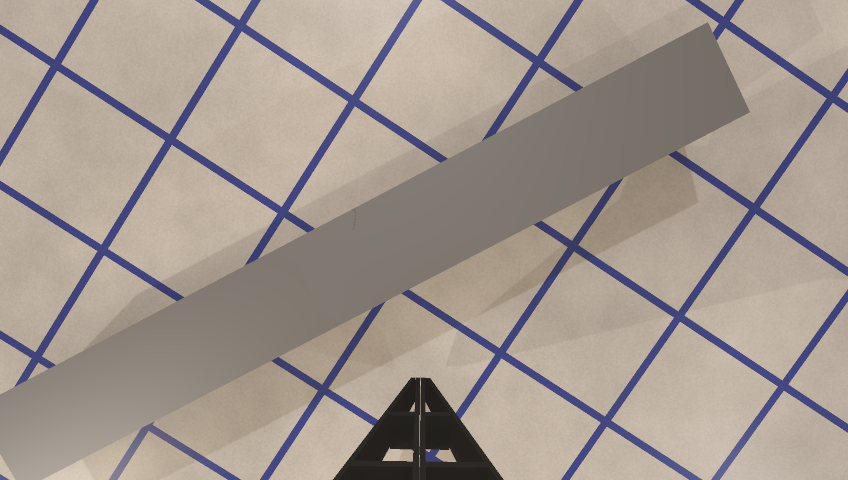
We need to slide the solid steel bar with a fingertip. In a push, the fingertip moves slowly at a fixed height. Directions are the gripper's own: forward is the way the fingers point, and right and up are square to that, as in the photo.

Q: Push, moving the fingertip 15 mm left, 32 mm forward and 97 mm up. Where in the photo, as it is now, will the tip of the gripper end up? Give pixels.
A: [379, 96]

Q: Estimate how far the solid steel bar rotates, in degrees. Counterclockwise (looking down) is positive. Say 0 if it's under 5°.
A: 14

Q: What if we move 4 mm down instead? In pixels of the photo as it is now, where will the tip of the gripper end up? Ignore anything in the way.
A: [420, 397]
